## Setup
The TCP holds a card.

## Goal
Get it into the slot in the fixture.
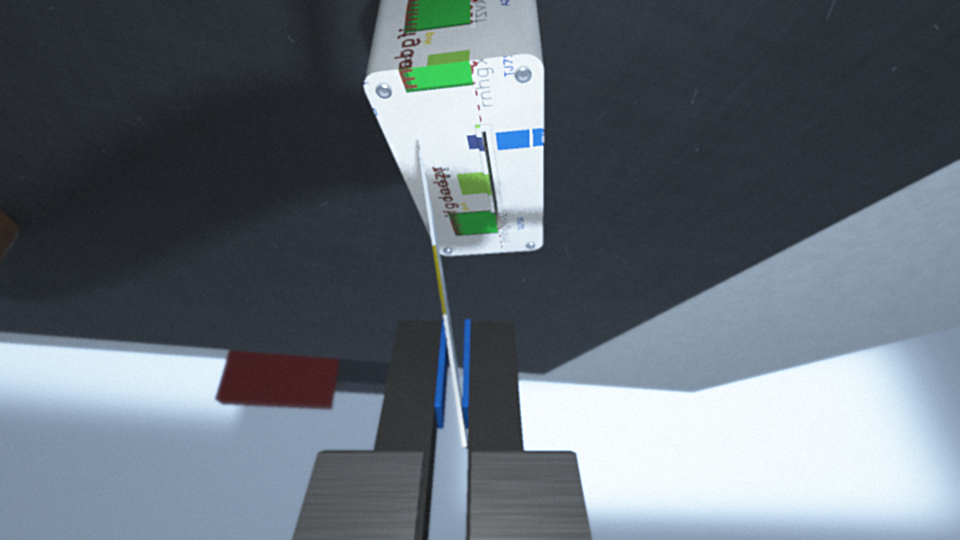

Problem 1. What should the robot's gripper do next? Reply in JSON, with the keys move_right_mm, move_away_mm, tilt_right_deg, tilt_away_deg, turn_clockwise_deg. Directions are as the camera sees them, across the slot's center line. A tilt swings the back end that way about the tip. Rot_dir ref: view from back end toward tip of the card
{"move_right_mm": 23.3, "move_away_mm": -3.9, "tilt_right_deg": -10, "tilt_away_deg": -3, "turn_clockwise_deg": -8}
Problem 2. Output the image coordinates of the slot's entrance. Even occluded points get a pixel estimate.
[492, 187]
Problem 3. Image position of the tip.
[429, 199]
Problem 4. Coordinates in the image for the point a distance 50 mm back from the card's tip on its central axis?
[449, 328]
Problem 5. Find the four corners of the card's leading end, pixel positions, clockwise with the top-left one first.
[418, 152], [421, 152], [436, 233], [434, 233]
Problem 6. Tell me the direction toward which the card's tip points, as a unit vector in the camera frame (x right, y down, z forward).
[-0.18, -0.90, 0.41]
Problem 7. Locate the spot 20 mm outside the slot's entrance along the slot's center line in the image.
[493, 233]
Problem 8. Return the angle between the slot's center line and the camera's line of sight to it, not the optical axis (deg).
51°
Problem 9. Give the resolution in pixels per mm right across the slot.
2.7
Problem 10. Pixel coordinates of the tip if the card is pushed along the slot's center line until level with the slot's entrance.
[429, 191]
